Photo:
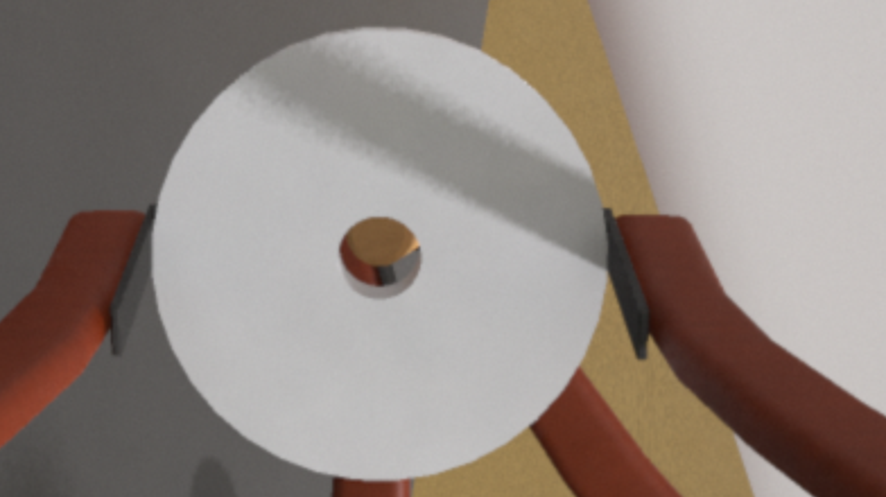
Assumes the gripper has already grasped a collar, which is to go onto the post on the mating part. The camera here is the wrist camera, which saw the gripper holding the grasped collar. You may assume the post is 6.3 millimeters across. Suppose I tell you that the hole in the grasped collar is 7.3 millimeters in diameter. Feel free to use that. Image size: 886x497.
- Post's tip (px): (378, 232)
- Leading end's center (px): (379, 246)
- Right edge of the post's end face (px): (404, 233)
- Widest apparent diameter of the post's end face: 54 px
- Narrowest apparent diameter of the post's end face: 52 px
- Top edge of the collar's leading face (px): (379, 27)
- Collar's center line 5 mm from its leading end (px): (379, 256)
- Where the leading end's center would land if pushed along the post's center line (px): (387, 241)
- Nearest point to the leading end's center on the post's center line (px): (369, 237)
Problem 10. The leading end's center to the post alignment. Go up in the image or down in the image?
Up
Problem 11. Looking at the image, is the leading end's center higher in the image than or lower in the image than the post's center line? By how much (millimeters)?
Lower, 0.8 mm
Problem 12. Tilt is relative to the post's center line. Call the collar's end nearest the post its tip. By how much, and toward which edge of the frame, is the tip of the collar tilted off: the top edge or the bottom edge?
5° toward the top edge
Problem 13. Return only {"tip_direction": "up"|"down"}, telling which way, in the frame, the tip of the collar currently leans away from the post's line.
{"tip_direction": "up"}
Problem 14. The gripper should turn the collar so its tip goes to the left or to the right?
So the tip goes to the right.
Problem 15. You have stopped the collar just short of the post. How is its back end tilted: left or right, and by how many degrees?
Right, 9°
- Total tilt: 10°
